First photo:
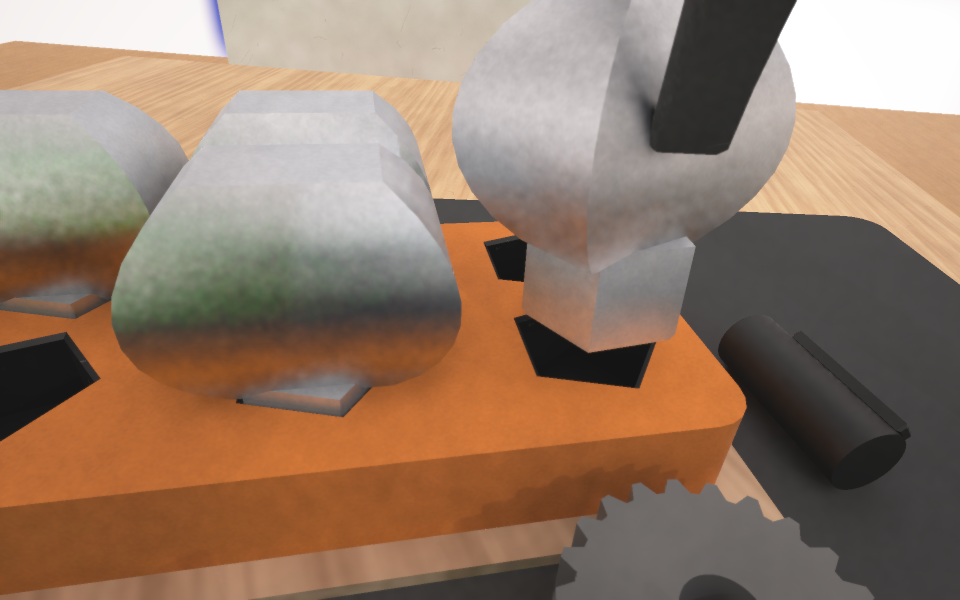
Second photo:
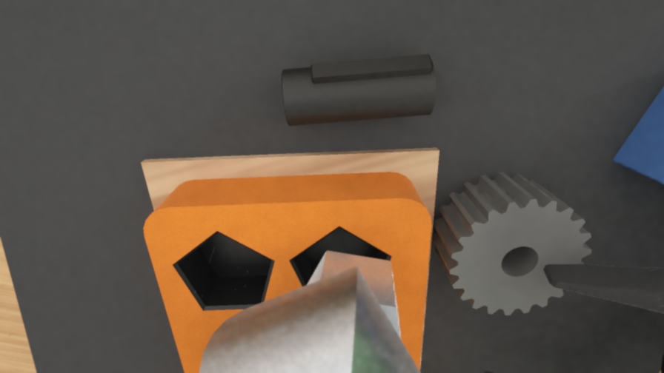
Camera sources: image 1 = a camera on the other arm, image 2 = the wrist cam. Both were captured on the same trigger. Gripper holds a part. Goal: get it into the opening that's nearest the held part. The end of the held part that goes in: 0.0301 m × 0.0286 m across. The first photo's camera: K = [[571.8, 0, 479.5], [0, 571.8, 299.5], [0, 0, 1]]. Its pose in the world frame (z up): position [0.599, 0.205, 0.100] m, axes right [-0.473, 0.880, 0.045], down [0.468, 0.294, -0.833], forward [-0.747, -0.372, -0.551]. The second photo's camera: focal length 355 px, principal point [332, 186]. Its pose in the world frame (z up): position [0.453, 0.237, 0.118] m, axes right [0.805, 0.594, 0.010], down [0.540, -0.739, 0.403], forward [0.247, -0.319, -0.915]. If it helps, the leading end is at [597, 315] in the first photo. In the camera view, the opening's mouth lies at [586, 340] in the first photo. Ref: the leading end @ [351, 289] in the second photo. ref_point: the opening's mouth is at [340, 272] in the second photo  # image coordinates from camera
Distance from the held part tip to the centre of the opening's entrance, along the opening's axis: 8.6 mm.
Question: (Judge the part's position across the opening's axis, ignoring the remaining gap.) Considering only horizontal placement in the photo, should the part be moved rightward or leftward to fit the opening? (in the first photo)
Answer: It should be moved leftward.

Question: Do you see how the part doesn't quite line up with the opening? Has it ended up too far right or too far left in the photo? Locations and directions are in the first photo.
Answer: It's ended up too far right.

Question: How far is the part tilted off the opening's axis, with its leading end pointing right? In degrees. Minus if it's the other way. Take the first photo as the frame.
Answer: 2

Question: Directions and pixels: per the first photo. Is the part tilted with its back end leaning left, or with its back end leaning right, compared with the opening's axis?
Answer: Left

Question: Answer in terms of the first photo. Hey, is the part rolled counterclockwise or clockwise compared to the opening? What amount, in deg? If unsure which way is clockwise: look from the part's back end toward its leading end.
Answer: Counterclockwise, 26 deg

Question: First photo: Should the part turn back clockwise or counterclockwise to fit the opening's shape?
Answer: clockwise

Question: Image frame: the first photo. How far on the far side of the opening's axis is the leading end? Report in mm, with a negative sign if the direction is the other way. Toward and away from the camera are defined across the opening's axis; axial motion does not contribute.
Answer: -2.6

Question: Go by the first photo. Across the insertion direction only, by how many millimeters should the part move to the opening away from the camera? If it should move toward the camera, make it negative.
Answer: +2.6 mm

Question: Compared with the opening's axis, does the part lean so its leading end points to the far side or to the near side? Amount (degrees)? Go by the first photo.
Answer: Near side, 6 deg
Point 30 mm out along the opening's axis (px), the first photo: [609, 214]
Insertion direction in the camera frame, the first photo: [-0.05, 0.83, 0.55]
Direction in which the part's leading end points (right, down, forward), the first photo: [-0.04, 0.89, 0.46]
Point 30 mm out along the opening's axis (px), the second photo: [345, 348]
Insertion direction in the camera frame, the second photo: [-0.01, -0.40, 0.91]
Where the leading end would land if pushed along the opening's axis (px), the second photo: [350, 271]
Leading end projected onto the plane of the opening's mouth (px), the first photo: [591, 348]
